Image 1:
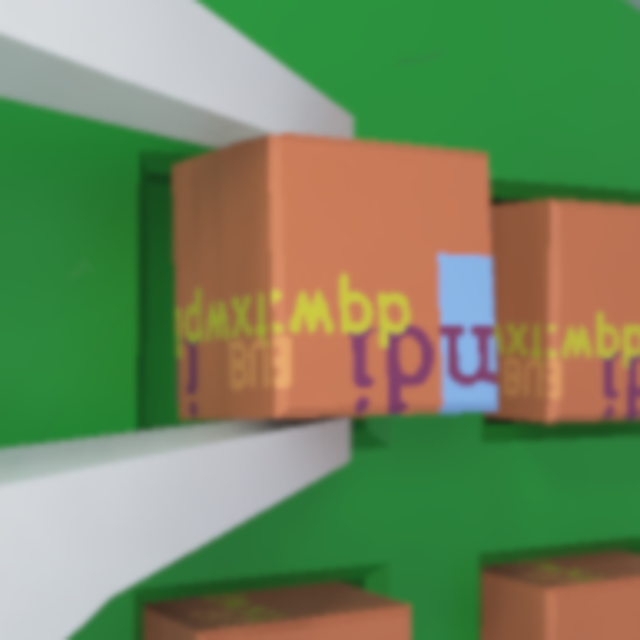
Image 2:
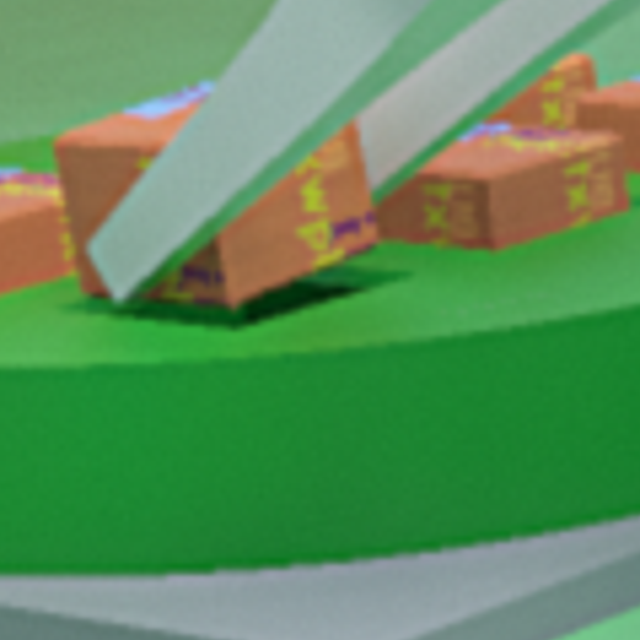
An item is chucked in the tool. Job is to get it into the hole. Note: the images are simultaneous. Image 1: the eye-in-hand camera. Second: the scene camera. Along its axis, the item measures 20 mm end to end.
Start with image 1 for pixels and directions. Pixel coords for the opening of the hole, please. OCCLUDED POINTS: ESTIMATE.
(272, 307)

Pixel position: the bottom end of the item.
(279, 295)

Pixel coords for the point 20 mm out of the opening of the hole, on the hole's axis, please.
(376, 306)

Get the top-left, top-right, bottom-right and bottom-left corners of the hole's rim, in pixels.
(156, 170), (379, 187), (376, 430), (153, 439)

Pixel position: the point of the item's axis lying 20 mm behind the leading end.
(391, 276)

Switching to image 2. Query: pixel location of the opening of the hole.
(237, 291)

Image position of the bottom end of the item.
(231, 274)

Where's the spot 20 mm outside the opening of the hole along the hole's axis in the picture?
(221, 129)

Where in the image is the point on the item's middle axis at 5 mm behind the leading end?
(224, 234)

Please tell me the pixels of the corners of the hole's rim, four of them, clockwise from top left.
(75, 307), (238, 259), (399, 275), (236, 325)

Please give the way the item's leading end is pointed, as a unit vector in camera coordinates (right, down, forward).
[0.13, 0.96, 0.26]

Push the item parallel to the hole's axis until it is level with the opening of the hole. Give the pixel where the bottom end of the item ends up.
(233, 293)

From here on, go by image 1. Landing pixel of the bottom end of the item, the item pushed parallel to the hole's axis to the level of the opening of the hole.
(268, 295)

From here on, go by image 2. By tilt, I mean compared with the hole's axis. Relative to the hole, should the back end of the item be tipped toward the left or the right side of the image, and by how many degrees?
Toward the right side, 4 degrees

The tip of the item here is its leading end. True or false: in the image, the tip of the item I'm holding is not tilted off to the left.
True

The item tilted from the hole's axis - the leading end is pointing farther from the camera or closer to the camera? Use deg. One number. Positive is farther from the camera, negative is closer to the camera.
2

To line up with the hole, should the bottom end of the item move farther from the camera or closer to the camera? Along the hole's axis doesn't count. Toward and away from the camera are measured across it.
farther

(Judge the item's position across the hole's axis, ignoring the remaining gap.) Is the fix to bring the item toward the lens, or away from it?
Away from the lens, 1.2 mm.
